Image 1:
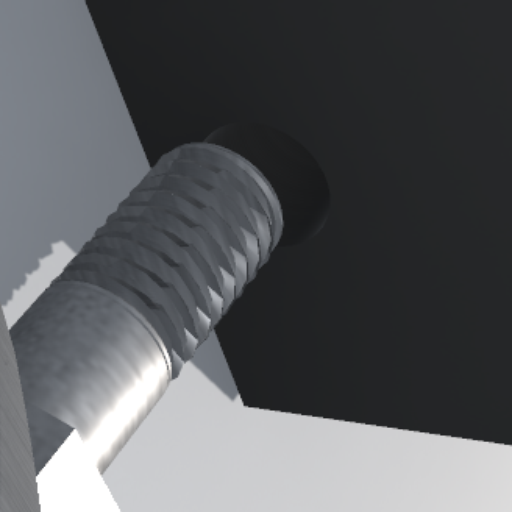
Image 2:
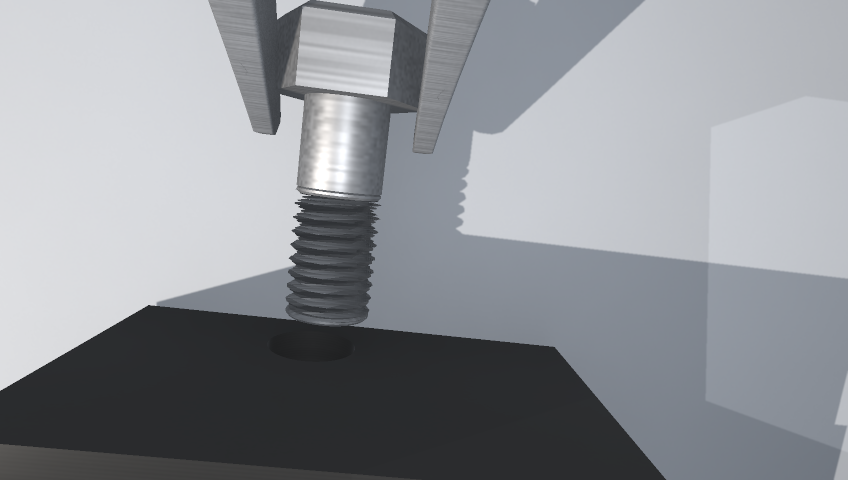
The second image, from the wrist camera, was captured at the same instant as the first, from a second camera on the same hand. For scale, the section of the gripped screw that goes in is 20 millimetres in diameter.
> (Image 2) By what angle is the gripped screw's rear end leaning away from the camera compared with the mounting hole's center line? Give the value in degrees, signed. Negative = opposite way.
1

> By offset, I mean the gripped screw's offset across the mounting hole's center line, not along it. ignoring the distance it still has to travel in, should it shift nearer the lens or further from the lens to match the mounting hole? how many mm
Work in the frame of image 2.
nearer the lens, 1.4 mm

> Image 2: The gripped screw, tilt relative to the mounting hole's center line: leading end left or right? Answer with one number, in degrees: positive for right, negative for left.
0

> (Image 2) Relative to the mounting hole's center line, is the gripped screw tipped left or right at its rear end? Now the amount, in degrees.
0°
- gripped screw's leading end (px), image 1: (219, 202)
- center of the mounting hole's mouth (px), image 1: (260, 187)
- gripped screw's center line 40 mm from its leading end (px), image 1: (52, 405)
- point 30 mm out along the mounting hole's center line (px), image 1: (150, 328)
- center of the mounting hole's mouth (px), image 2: (311, 345)
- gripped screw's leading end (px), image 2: (327, 314)
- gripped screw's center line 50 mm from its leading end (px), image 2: (348, 99)
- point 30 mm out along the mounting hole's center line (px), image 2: (324, 219)
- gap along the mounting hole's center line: 7.2 mm
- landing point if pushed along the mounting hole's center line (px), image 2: (324, 343)
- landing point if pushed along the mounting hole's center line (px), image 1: (244, 171)

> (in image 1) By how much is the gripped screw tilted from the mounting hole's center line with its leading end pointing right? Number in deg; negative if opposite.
1
